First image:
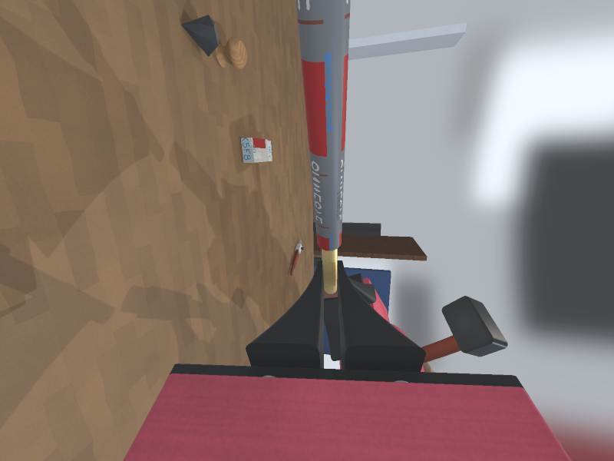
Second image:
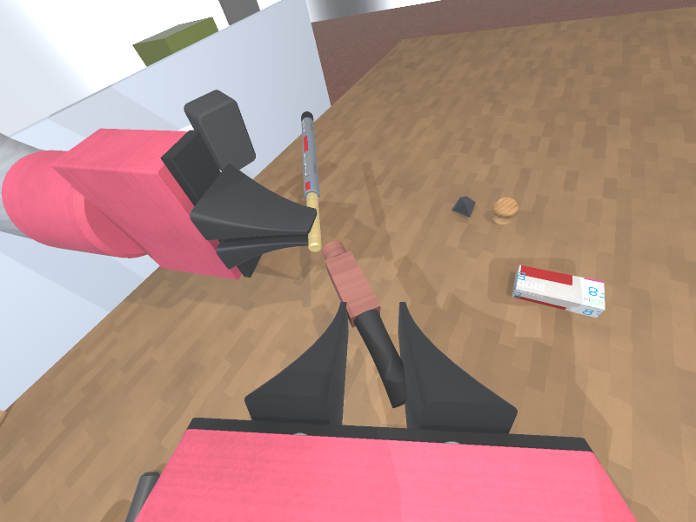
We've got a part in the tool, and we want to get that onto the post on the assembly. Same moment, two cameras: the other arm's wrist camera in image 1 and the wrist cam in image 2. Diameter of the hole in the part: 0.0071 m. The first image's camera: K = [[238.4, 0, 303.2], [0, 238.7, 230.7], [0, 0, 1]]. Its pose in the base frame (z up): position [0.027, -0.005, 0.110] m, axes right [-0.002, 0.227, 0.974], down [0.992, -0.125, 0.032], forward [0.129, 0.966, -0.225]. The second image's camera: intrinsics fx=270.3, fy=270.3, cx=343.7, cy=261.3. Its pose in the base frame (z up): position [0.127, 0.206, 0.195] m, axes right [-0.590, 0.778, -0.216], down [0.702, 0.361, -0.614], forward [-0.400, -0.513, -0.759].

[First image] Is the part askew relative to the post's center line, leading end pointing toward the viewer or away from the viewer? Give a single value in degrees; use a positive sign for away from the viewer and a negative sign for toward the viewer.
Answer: -15
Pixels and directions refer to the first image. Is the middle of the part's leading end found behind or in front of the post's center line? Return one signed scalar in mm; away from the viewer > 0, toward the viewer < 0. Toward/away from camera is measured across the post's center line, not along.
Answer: 9
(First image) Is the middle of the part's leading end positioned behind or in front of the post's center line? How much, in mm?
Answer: Behind, 9 mm
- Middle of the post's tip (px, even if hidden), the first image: x=330, y=288
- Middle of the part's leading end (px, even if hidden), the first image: x=330, y=275
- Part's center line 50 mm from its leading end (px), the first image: x=331, y=291
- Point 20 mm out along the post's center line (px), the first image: x=330, y=303
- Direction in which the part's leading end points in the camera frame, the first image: [-0.11, -0.41, -0.90]
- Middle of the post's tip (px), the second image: x=315, y=248
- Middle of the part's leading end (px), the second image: x=332, y=248
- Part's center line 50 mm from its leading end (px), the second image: x=374, y=333
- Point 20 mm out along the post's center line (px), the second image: x=317, y=280
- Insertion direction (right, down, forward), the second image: [-0.11, -0.79, 0.60]
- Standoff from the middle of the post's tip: 2 mm
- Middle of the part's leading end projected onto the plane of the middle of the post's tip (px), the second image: x=332, y=245
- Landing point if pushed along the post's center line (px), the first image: x=330, y=274
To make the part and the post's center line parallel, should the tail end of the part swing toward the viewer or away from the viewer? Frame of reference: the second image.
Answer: Away
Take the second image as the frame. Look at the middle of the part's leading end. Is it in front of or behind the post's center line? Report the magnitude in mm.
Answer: In front, 1 mm
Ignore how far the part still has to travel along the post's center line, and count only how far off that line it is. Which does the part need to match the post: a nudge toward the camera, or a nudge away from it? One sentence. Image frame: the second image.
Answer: It needs a nudge away from the camera.
